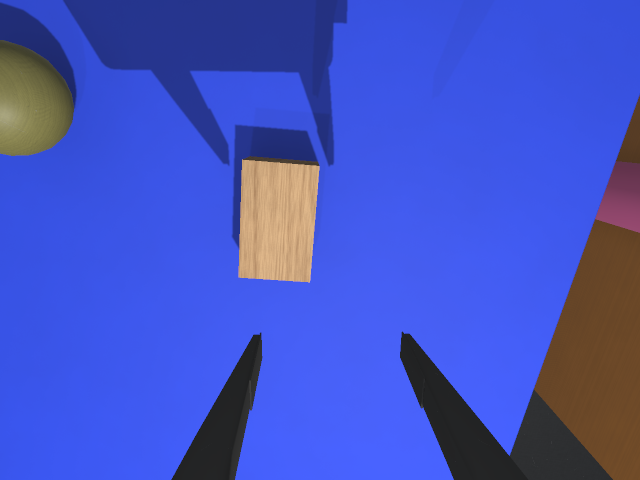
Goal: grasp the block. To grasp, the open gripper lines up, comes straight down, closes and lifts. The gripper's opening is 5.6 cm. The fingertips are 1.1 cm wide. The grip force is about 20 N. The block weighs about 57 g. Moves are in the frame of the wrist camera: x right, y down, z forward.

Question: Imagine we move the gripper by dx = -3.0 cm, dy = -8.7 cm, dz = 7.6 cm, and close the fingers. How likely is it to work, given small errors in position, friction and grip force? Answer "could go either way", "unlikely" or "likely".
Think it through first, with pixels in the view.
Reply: Open fingertips: (230, 164) and (324, 165)
Their height above the table: 1.7 cm
Way in: clear.
The fingers overlap it by 1.4 cm from their tips.
Width at the pads: 4.2 cm
Once gripped, the pads press on it head-on.
Weight: about 57 g
Center of mass: (279, 218), 3.3 cm horizontally from the middle of where it's gripped
The pads can hold that.
Answer: likely
